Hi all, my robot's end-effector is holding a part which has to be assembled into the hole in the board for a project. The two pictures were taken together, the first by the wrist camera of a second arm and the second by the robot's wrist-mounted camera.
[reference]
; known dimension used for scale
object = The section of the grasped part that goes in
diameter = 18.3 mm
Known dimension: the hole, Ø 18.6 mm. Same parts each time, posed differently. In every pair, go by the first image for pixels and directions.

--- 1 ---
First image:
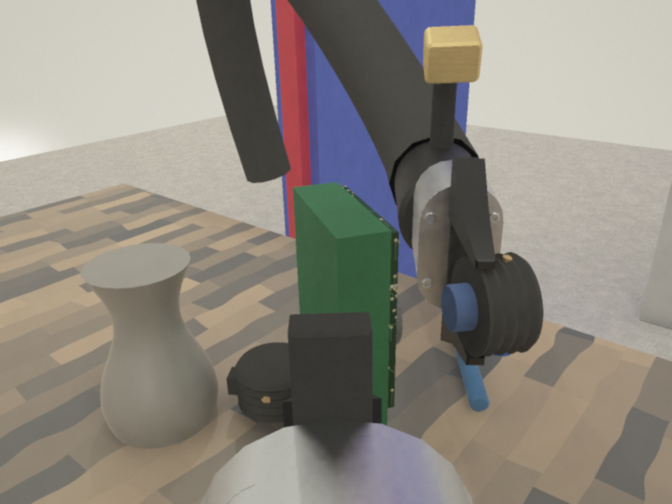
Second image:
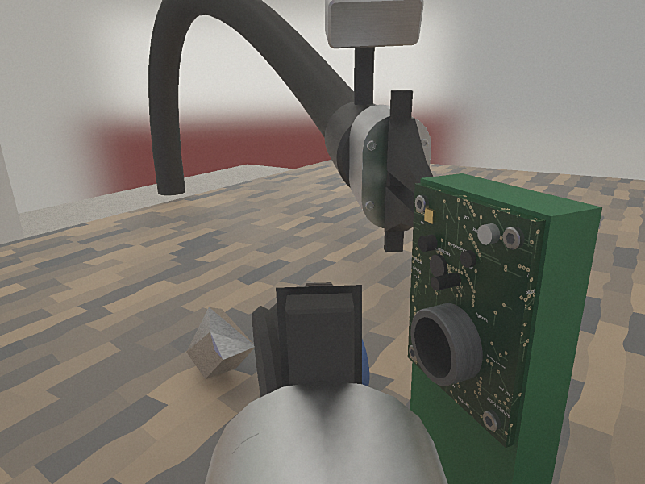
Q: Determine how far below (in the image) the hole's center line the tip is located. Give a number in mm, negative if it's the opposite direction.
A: 2

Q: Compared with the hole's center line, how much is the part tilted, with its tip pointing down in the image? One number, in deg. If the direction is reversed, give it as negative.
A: -5

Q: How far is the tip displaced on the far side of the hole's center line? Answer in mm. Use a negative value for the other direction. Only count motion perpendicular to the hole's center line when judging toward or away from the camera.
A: -3

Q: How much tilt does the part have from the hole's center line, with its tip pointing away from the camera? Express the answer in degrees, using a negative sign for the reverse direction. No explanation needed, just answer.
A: 7

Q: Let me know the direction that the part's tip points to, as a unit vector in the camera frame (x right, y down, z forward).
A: [-0.99, 0.08, -0.14]

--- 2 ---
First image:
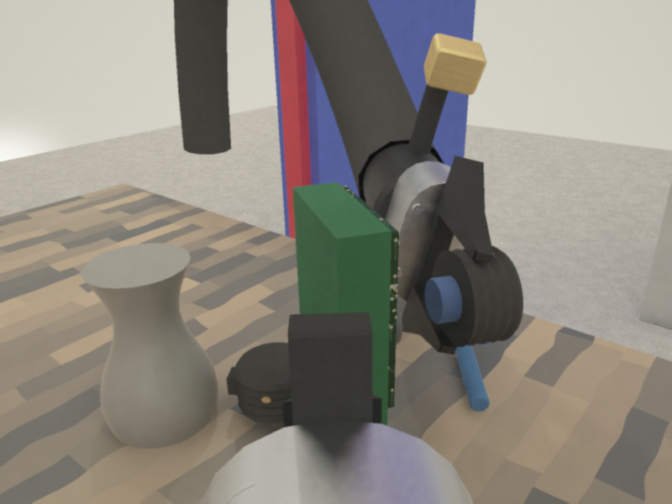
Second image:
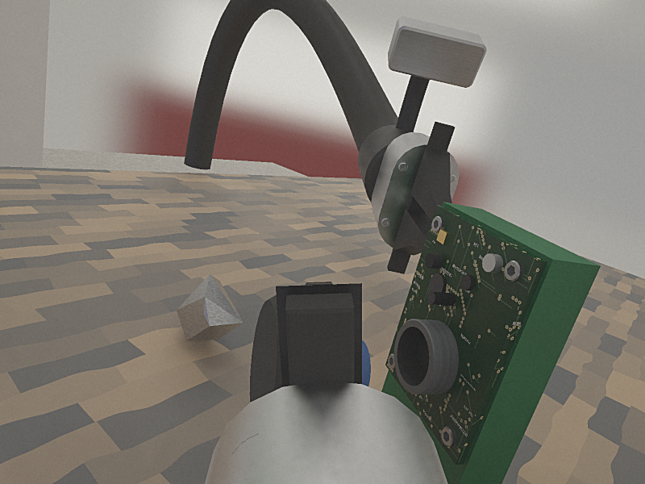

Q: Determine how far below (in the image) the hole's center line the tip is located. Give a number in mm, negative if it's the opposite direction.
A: -2

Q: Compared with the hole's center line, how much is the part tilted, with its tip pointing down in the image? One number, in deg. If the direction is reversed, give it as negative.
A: -3

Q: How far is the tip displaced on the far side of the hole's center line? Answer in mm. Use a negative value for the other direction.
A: 5

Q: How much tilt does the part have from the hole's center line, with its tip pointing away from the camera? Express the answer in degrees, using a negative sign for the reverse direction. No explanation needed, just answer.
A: 2

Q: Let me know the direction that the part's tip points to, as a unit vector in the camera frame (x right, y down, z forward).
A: [-0.97, 0.10, -0.23]

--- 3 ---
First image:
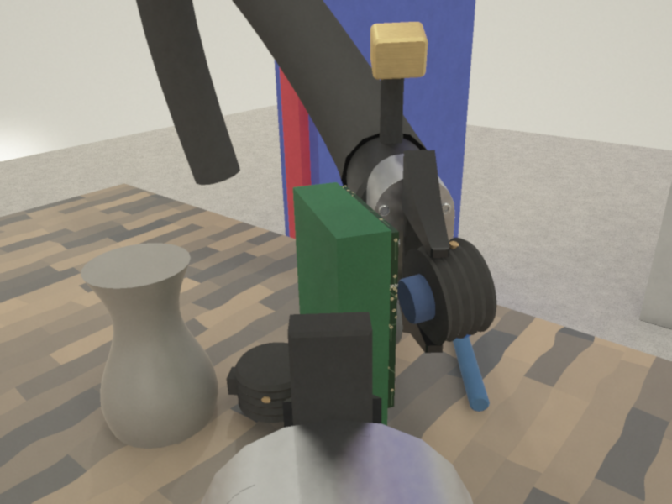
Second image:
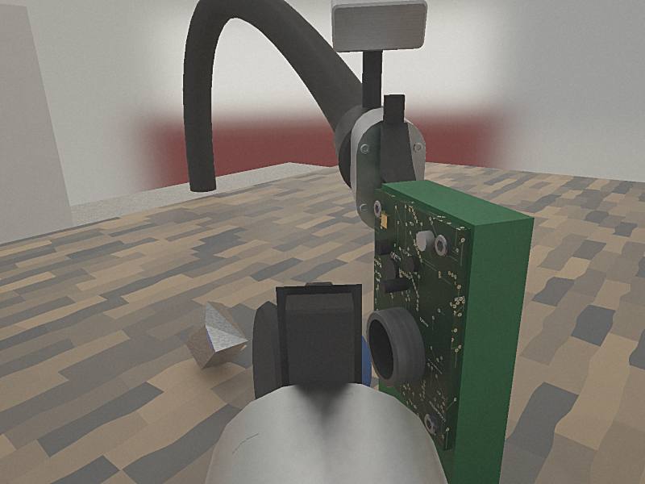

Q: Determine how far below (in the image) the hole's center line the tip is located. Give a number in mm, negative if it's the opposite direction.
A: -3

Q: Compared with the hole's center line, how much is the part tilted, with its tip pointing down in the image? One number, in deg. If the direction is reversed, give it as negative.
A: 5

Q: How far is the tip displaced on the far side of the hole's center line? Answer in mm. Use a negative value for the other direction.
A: 4

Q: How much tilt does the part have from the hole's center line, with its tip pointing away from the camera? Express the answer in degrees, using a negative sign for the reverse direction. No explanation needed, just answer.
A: 4

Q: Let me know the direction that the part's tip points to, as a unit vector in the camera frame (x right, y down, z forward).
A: [-0.94, 0.24, -0.22]

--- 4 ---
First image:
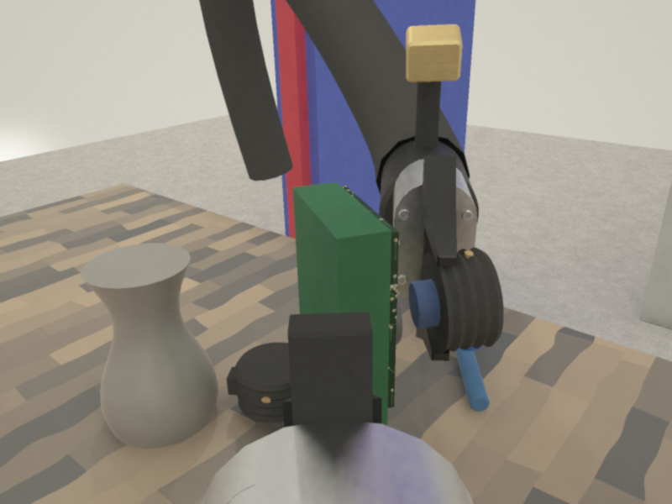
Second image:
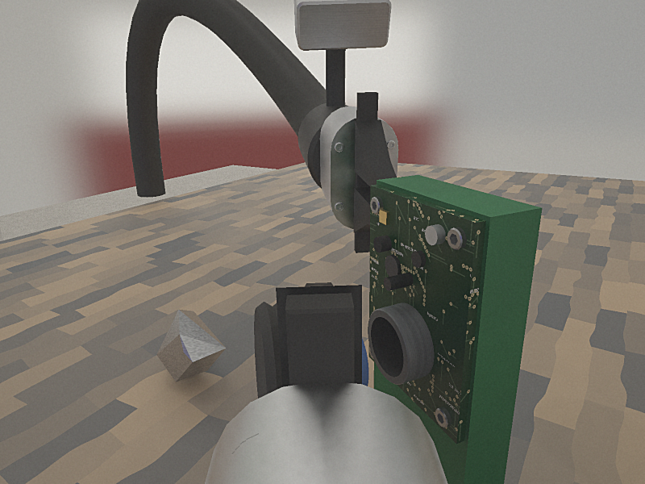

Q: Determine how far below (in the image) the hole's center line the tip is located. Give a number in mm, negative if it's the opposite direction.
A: -2

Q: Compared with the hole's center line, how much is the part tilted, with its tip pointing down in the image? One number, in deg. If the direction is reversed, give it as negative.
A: -4

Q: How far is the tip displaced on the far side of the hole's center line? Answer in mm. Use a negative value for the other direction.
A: 3

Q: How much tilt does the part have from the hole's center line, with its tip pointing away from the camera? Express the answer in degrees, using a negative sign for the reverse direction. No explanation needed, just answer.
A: 11

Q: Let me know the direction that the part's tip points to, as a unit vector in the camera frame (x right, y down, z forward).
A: [-0.99, 0.11, -0.07]

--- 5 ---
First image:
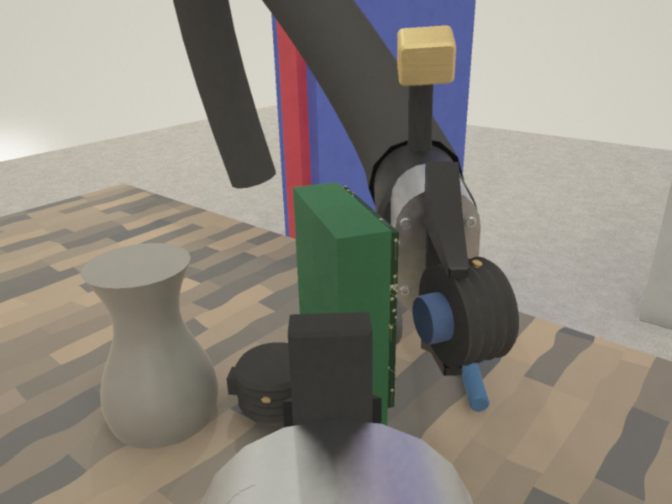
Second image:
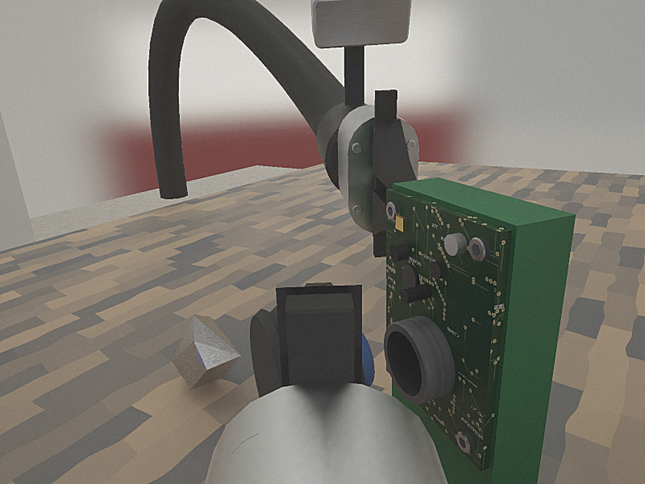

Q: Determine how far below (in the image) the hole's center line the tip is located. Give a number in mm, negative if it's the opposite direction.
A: 5

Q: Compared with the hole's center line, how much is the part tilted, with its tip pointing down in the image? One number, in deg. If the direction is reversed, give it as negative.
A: 1

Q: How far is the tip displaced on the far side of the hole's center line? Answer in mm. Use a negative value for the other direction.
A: -7

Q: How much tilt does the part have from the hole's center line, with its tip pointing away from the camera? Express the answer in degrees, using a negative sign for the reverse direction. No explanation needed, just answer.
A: 0

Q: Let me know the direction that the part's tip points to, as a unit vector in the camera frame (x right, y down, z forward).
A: [-0.95, 0.16, -0.27]
